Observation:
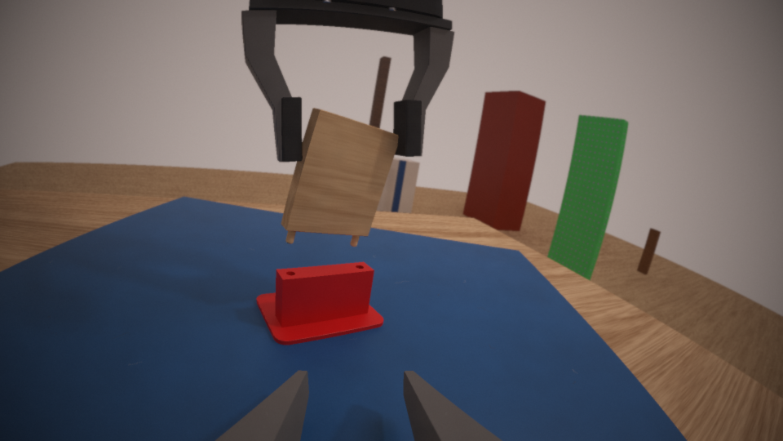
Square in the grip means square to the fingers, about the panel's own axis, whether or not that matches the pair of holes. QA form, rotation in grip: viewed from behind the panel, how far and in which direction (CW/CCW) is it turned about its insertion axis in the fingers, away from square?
14° CCW
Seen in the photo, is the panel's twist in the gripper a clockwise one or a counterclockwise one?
It's a counterclockwise twist.
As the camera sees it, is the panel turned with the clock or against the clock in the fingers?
against
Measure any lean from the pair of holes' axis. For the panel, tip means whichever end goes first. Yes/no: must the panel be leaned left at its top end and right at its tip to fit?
yes
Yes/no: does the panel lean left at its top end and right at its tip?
no
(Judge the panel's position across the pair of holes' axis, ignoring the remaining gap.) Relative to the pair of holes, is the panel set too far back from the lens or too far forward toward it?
Too far back from the lens, 7.0 mm.
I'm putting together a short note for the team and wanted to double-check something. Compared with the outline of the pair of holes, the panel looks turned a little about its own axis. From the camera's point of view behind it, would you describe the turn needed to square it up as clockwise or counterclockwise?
Clockwise
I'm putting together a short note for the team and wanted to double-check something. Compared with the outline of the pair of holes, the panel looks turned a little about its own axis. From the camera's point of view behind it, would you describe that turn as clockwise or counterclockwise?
Counterclockwise
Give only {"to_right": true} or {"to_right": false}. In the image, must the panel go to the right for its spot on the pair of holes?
{"to_right": true}
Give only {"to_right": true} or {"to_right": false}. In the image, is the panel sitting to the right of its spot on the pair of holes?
{"to_right": false}
